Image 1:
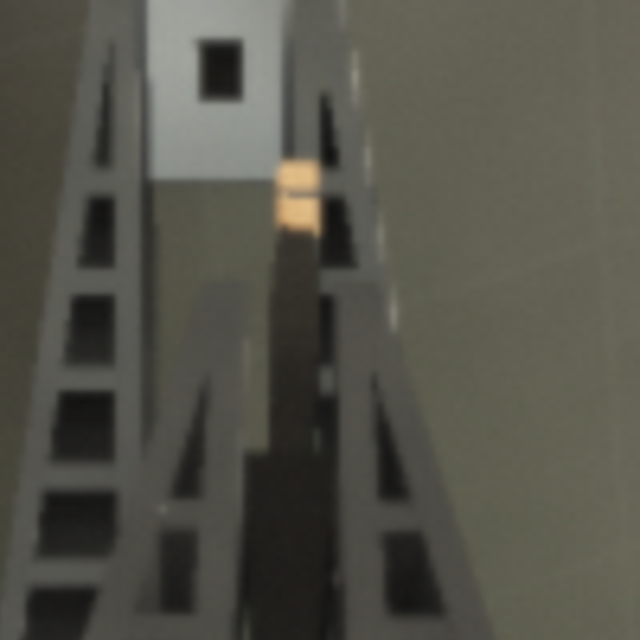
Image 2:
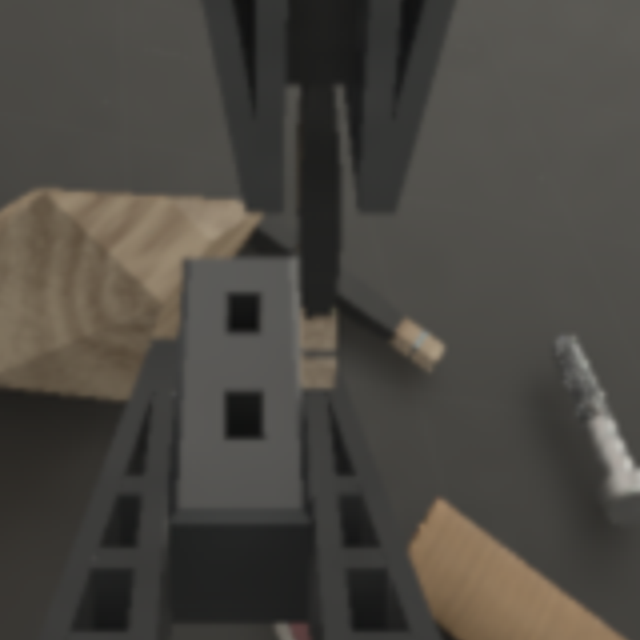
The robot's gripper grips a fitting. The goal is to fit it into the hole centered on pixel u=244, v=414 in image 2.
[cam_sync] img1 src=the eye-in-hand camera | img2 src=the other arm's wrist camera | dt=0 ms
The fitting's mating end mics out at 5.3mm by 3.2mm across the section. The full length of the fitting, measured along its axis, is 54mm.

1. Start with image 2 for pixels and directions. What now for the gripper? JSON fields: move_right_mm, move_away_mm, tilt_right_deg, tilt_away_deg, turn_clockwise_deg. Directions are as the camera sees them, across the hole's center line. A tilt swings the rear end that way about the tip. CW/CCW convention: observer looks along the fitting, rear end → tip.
{"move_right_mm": -7.2, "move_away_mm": 4.1, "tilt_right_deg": 1, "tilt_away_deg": 0, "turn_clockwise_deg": 0}
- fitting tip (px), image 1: [299, 188]
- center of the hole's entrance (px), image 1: [220, 71]
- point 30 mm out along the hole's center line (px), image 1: [207, 280]
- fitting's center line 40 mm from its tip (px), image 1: [289, 541]
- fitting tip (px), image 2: [316, 367]
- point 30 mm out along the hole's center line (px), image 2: [244, 187]
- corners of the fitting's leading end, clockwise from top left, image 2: [299, 346], [331, 346], [334, 389], [301, 390]
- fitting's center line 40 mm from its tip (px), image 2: [319, 19]
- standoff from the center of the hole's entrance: 11.5 mm
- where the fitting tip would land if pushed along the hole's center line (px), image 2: [313, 450]
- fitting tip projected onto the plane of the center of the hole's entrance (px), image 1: [298, 114]

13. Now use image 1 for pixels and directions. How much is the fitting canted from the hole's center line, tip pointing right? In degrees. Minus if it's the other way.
1
